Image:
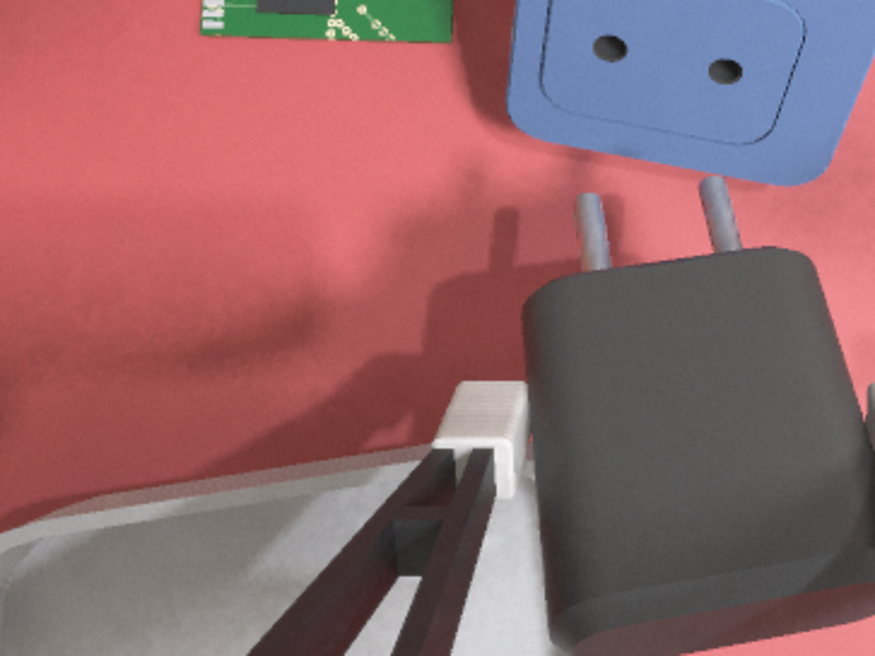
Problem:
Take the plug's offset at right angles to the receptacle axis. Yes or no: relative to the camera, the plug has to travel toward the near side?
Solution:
Yes

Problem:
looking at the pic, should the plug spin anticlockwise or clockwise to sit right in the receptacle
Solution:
clockwise

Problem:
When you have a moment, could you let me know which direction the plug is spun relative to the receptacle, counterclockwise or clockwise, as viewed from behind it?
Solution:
Counterclockwise

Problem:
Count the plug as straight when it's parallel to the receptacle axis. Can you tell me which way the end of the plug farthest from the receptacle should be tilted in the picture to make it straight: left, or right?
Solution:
Left

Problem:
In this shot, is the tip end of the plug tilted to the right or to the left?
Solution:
It's tilted to the left.

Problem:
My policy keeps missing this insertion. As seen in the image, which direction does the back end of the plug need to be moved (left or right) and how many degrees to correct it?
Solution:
Left, 14 degrees
